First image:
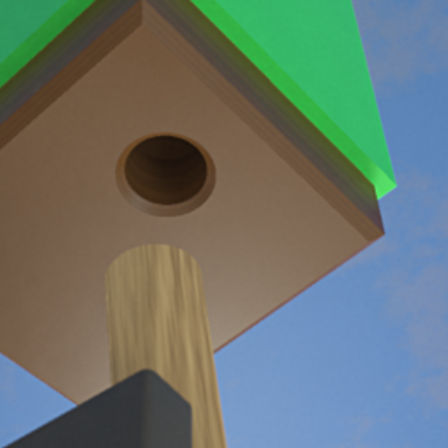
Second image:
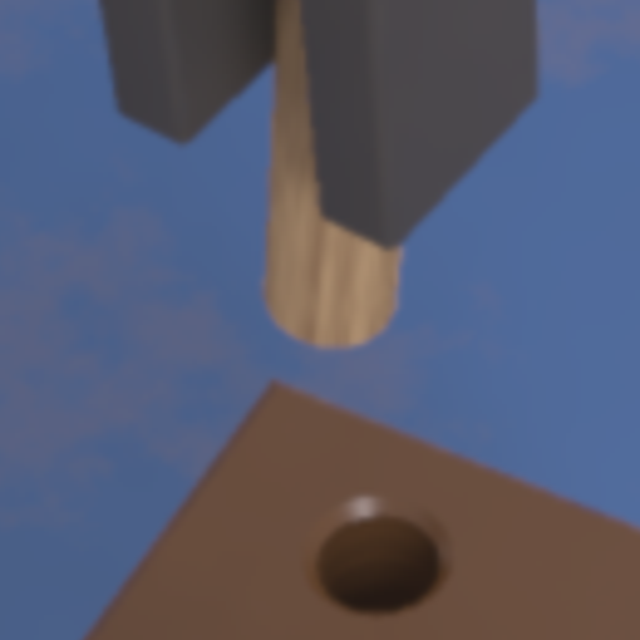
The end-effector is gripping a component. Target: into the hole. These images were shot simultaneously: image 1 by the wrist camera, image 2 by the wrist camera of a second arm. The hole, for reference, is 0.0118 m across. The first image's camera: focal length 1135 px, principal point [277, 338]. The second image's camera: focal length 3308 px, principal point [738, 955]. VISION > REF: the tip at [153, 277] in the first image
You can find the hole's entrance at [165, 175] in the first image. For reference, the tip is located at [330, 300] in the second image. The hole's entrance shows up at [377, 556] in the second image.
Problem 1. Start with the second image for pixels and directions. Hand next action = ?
Swing the component's back end 6.1 degrees to the left and 3.1 degrees away from the viewer, pivoting on its tip. Shift the component 2.3 mm to the right and 5.1 mm toward the viewer. Then push it straight in.
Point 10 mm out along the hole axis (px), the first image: [164, 217]
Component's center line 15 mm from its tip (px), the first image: [163, 369]
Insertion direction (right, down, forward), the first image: [-0.06, -0.66, 0.75]
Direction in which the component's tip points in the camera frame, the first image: [-0.14, -0.72, 0.68]
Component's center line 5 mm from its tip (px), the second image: [332, 262]
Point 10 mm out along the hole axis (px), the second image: [372, 488]
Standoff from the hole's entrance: 29.9 mm
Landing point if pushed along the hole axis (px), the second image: [349, 515]
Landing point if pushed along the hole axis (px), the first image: [158, 142]

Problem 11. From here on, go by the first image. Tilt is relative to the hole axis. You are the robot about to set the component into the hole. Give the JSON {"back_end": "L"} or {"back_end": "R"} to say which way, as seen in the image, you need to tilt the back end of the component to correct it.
{"back_end": "L"}

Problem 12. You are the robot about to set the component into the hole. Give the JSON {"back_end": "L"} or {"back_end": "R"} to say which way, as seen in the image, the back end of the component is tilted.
{"back_end": "R"}

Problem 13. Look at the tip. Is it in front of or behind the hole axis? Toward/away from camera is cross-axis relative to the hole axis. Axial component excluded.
In front

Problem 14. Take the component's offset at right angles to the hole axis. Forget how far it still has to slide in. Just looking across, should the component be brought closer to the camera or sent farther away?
farther away
